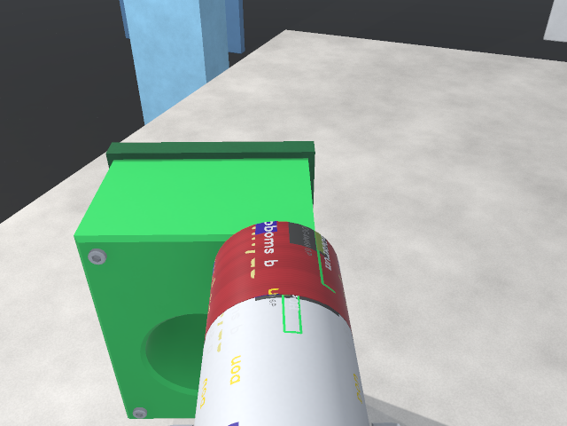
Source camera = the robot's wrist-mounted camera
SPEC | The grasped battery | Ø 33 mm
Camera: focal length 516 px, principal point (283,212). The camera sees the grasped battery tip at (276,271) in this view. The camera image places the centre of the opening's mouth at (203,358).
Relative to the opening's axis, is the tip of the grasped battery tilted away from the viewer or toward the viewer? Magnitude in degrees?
Away, 0.8°

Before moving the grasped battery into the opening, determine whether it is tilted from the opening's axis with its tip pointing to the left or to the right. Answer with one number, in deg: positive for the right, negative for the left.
-1.3

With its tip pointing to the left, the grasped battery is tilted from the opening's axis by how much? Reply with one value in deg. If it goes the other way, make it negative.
+1.3

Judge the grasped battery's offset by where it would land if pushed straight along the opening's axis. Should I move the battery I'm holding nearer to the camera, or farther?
I should move it farther.
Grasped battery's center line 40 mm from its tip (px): (280,403)
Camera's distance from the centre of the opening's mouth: 16.6 cm
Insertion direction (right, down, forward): [-0.01, -0.57, 0.82]
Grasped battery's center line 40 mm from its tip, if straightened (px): (275,405)
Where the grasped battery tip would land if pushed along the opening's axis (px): (276,266)
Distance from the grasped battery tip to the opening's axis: 43 mm
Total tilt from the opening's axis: 1.5°
